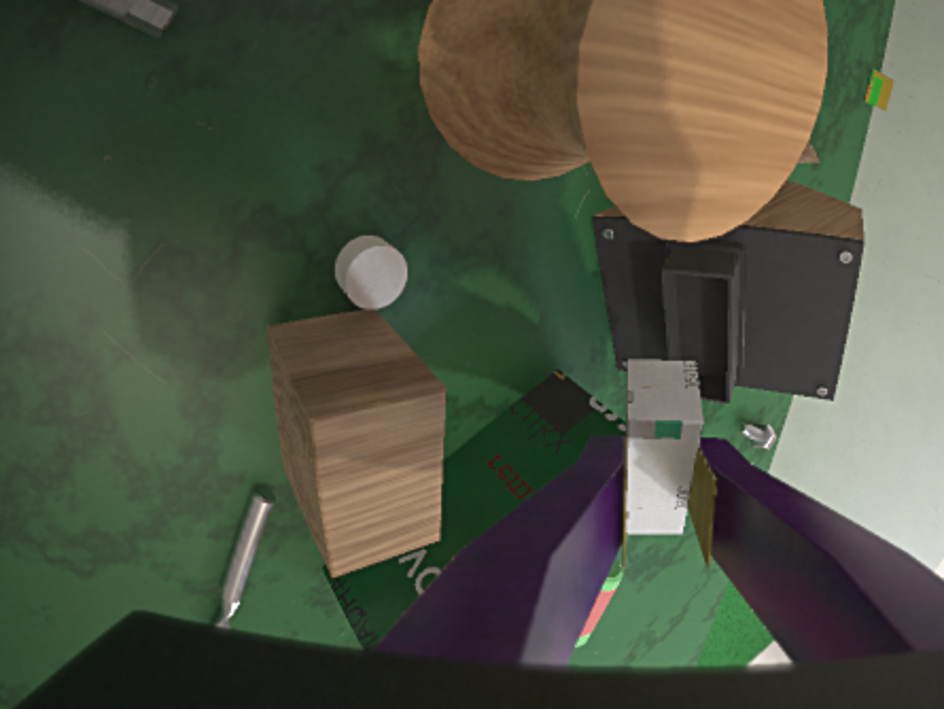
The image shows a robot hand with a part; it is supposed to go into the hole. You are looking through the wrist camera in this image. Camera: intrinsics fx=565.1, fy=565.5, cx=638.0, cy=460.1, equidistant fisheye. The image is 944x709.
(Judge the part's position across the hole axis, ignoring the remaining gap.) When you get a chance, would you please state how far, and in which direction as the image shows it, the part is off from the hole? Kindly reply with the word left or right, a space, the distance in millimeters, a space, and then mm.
left 4.7 mm
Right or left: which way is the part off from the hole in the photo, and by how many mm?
Left, 4.7 mm
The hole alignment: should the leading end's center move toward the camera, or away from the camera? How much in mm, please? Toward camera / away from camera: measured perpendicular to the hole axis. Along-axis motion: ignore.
11.0 mm toward
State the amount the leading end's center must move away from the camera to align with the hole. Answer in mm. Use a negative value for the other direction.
-11.0
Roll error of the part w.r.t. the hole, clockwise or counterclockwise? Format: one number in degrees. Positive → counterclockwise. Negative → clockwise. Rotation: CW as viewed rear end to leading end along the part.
-8
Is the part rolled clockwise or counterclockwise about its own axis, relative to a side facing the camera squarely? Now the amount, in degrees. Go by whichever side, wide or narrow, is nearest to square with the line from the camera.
5° clockwise
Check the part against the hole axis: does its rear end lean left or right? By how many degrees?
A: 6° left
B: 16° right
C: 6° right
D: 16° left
B
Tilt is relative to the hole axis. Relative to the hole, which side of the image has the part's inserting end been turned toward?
Left
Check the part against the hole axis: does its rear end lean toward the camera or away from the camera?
Toward
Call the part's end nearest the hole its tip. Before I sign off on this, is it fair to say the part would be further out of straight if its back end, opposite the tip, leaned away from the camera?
No
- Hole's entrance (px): (698, 342)
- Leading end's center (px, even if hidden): (656, 423)
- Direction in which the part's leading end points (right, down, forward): [-0.01, -0.77, 0.64]
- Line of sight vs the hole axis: 42°
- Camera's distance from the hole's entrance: 19.6 cm
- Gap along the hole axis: 31.4 mm
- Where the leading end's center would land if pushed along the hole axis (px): (678, 359)
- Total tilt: 17°
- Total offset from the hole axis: 12.0 mm
